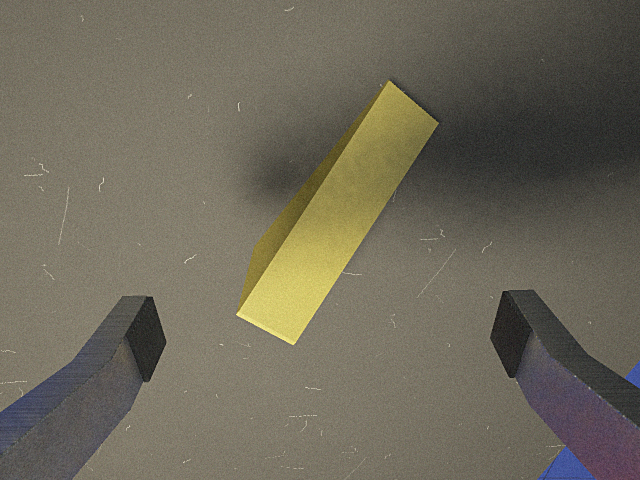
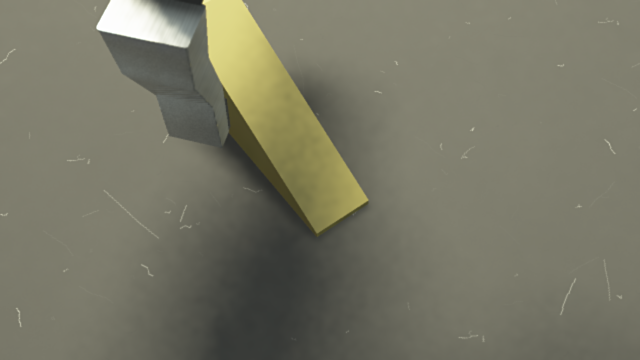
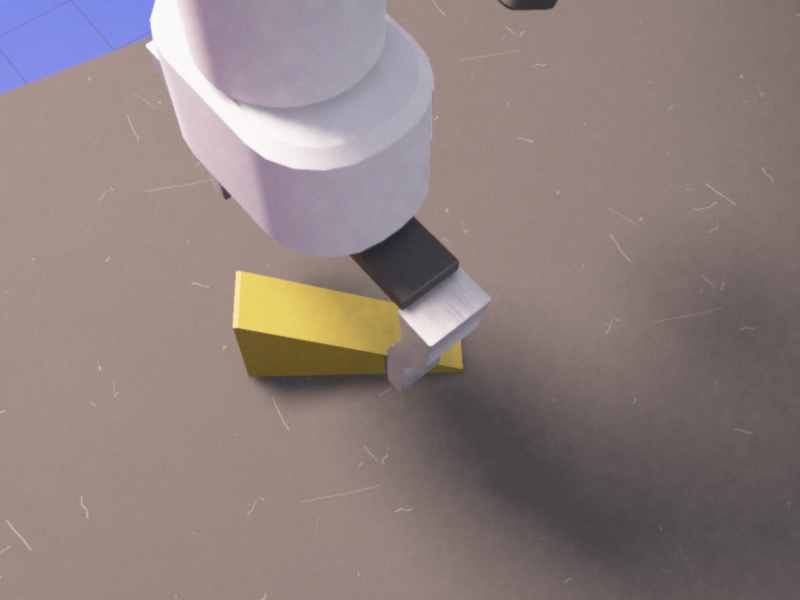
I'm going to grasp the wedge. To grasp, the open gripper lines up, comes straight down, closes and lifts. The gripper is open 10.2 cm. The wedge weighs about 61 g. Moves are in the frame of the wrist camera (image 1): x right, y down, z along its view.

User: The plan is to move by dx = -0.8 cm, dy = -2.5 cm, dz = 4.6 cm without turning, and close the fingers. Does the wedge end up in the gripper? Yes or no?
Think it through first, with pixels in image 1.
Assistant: Open fingertips: (184, 237) and (427, 233)
Their height above the table: 2.0 cm
Way in: clear.
The fingers overlap it by 2.4 cm from their tips.
Width at the pads: 3.7 cm
Once gripped, the pads press on it head-on.
Weight: about 61 g
Center of mass: (317, 230), 0.4 cm horizontally from the middle of where it's gripped
The pads can hold that.
Answer: Yes
